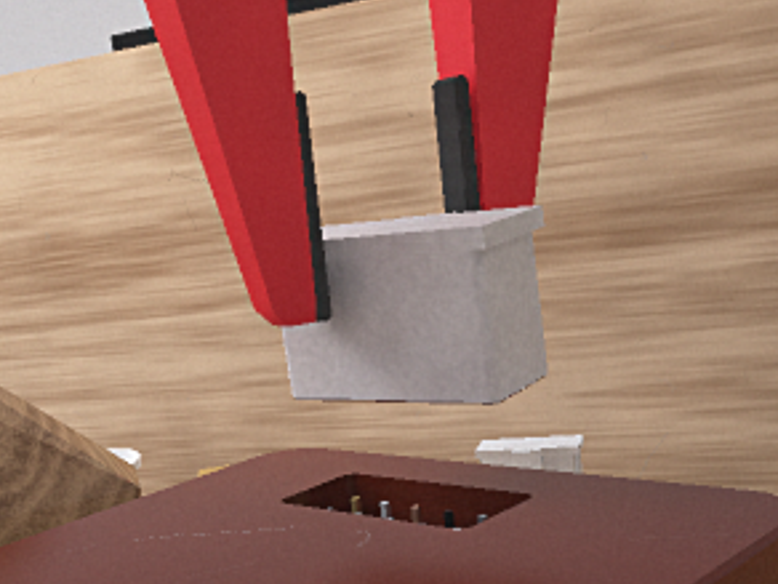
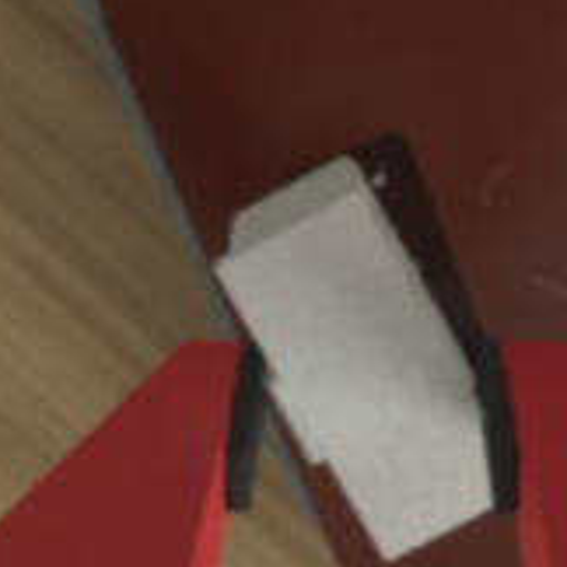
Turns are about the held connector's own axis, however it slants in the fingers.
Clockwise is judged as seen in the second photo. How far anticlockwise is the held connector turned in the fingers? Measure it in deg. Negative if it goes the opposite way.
28.5
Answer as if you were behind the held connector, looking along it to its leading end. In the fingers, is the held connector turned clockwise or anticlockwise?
anticlockwise
